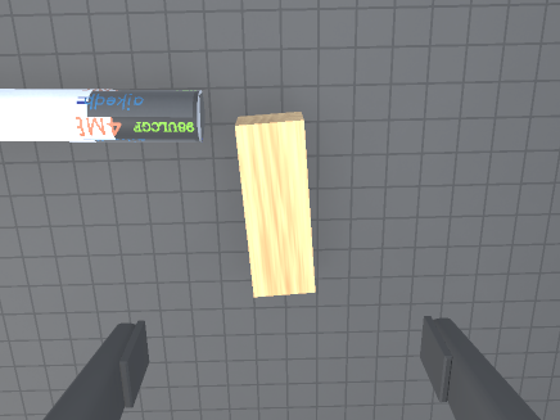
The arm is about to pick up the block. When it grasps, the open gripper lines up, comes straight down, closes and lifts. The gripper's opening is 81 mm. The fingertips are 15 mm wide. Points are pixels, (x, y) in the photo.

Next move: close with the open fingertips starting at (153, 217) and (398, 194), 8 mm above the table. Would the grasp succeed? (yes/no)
yes
